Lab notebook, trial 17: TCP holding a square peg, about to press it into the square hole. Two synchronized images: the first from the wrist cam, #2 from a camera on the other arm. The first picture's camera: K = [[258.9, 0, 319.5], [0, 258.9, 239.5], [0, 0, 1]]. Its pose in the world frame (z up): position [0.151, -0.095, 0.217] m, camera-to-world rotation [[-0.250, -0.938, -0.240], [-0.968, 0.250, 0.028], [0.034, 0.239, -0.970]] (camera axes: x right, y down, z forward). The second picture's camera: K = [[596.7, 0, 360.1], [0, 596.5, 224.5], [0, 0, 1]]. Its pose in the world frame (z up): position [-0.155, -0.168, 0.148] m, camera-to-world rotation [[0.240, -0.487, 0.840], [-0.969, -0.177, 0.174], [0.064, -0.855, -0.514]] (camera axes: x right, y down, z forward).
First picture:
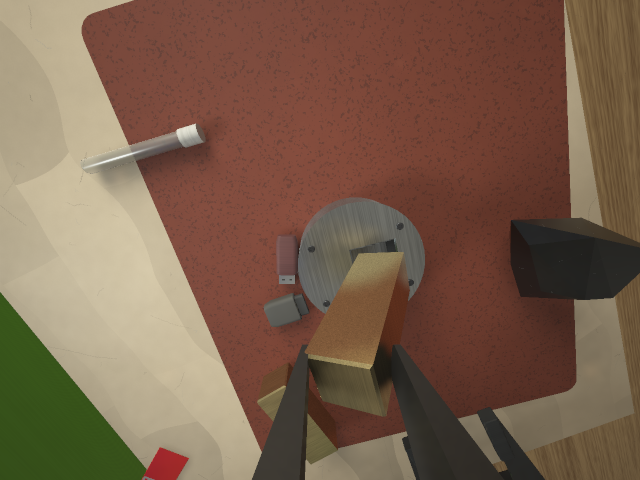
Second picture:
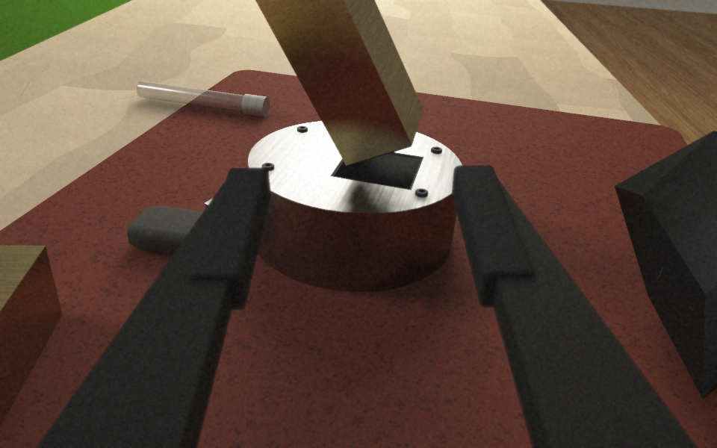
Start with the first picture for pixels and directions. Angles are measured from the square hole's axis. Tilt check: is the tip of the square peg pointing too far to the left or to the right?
right
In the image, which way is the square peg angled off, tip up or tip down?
Tip up
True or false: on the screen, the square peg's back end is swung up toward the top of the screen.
False
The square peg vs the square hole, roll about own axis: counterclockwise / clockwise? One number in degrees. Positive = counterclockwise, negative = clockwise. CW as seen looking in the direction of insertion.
-1
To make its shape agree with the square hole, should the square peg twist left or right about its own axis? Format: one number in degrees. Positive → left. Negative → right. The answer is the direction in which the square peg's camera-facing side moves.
1
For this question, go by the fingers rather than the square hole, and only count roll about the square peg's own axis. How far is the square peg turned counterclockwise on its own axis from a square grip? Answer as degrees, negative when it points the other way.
16
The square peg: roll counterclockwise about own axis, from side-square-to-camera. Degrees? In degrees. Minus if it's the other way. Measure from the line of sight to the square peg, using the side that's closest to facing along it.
25
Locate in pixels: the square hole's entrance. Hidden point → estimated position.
(376,265)
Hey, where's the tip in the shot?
(384,270)
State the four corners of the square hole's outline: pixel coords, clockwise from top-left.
(350,250), (394,239), (401,280), (360,290)
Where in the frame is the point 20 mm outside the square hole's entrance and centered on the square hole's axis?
(384,275)
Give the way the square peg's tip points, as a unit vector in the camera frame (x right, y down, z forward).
[0.39, -0.45, 0.80]
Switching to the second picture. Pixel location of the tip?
(386,139)
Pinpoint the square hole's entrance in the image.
(378,166)
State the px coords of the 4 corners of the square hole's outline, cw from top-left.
(352,146), (421,157), (409,188), (332,175)
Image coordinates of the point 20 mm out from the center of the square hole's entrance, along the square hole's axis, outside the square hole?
(382,122)
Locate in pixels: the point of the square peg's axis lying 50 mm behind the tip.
(332,30)
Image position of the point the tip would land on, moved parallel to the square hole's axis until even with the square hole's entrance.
(384,166)
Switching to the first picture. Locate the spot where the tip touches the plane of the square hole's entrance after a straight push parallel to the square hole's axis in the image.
(379,264)
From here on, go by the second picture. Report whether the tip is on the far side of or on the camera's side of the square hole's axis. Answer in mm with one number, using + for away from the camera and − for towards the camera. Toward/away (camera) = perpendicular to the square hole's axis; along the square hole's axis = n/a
0
